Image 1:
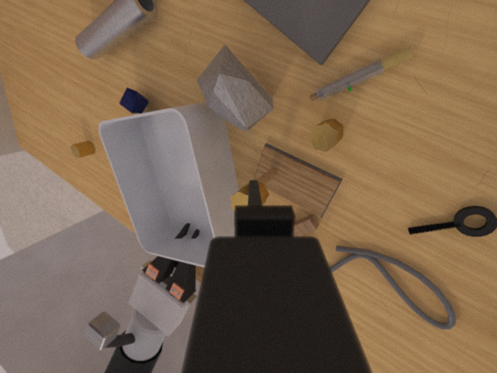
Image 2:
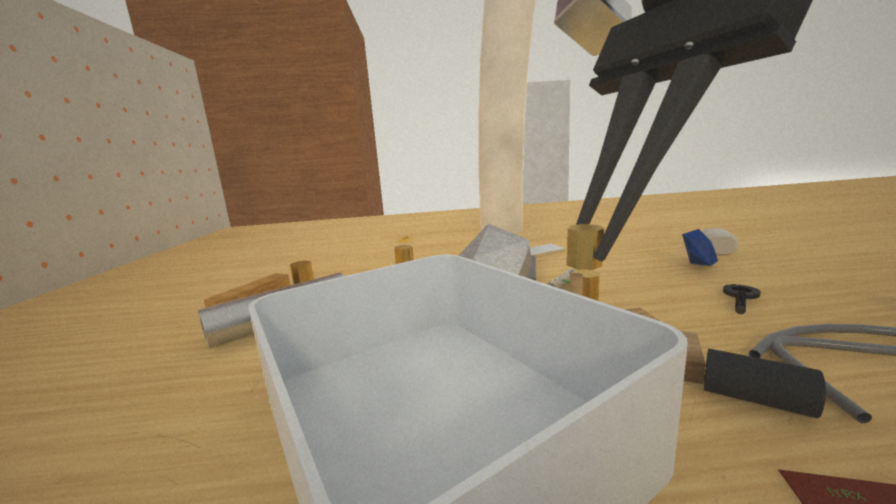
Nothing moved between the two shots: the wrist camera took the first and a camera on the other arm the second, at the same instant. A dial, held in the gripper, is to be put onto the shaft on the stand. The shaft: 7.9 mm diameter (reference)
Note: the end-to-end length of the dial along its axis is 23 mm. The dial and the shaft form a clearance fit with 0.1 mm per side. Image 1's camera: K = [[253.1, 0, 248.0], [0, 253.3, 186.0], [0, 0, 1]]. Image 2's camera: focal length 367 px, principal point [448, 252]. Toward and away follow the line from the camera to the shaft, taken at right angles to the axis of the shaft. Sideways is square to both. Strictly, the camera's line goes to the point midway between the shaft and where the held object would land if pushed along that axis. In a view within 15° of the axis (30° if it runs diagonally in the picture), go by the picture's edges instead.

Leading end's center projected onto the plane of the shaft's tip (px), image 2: [583, 274]
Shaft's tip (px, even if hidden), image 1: [255, 186]
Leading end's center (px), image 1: [257, 191]

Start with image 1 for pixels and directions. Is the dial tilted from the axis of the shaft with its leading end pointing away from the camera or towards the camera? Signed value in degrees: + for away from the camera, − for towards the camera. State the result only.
-1

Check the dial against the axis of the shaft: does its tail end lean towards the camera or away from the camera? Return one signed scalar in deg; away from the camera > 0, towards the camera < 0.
1
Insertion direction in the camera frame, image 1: [0.49, -0.37, 0.79]
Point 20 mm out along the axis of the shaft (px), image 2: [577, 242]
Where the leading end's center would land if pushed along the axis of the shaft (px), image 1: [260, 188]
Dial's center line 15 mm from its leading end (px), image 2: [585, 240]
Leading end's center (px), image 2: [584, 264]
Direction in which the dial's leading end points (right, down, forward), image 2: [0.07, 0.96, 0.28]
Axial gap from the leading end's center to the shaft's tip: 6 mm
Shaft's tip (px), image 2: [576, 274]
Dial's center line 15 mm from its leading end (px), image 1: [247, 200]

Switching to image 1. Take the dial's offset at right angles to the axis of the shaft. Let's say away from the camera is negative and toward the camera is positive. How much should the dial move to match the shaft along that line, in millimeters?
-2 mm

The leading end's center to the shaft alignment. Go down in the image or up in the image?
Up

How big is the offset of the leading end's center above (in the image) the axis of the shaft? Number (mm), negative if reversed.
-4
